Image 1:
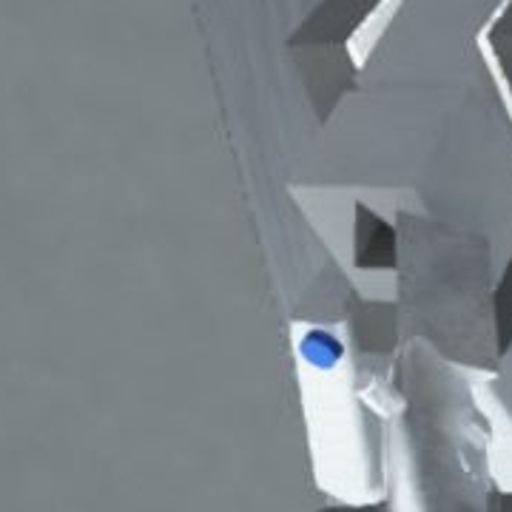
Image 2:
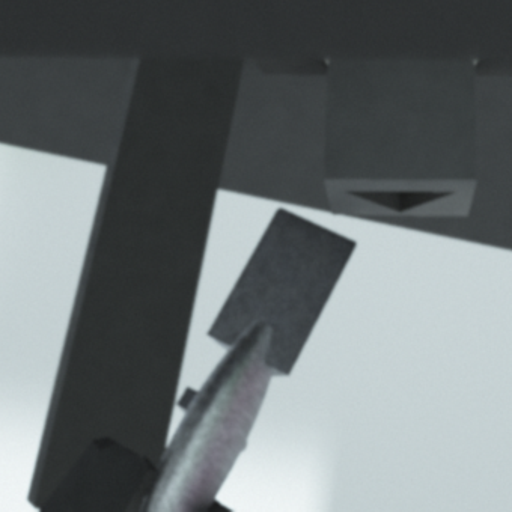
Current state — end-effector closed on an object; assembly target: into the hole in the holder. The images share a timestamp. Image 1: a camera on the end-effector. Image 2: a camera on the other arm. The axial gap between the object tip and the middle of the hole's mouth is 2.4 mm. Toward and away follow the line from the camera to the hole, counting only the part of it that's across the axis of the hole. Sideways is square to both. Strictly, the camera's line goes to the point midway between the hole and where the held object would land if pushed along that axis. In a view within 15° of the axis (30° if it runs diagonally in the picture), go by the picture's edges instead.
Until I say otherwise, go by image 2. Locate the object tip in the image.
(321, 232)
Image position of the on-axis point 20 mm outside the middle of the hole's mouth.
(398, 429)
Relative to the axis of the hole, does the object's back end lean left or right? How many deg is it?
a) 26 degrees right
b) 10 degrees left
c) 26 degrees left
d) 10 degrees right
c
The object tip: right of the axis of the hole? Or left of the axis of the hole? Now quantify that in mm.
Left, 7.3 mm
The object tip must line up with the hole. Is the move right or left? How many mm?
Right, 7.3 mm
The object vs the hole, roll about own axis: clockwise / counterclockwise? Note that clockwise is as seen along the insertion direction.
Counterclockwise
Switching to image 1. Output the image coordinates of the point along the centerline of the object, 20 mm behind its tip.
(437, 459)
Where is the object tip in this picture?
(427, 240)
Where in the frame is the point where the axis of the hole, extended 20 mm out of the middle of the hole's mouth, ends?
(275, 447)
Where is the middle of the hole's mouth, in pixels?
(386, 246)
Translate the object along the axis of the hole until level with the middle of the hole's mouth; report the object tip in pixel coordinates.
(439, 217)
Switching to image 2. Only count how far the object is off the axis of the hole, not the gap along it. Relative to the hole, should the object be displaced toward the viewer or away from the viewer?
Toward the viewer
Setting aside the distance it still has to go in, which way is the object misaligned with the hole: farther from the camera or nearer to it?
Farther
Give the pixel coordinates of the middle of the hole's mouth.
(400, 198)
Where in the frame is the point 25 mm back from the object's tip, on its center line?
(183, 489)
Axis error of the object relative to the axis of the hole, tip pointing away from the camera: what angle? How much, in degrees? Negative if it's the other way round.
+7
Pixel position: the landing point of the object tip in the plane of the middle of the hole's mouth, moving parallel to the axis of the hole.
(322, 207)
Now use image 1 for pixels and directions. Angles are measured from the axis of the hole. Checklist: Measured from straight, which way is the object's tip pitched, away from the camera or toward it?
The tip is pitched 13° away from the camera.
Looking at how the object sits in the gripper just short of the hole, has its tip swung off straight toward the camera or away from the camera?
Its tip has swung 13° away from the camera.
